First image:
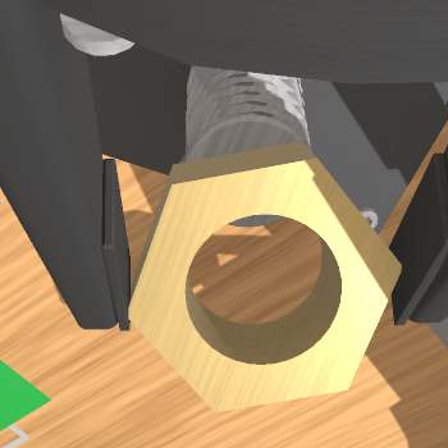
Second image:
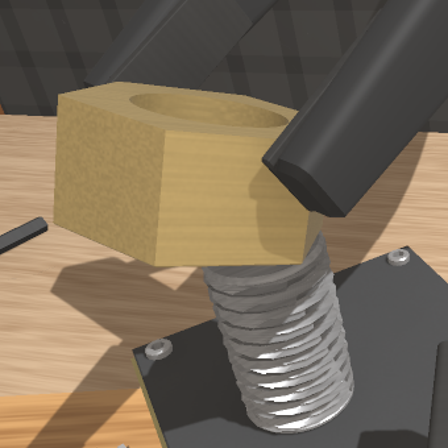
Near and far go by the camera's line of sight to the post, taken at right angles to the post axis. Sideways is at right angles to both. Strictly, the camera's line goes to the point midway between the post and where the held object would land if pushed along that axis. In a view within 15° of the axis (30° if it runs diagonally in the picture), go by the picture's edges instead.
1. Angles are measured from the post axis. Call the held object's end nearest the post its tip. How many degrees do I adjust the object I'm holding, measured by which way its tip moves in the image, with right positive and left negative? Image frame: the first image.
4°
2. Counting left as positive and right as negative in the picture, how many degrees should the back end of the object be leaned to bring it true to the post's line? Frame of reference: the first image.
4°
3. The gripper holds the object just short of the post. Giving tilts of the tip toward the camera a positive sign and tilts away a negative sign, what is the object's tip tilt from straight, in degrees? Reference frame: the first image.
-22°
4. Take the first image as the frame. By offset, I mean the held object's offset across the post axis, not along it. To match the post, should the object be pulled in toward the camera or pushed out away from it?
Pulled in
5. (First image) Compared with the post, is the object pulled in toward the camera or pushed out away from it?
Pushed out
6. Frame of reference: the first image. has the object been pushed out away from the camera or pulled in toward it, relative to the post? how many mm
pushed out away from the camera, 11.0 mm
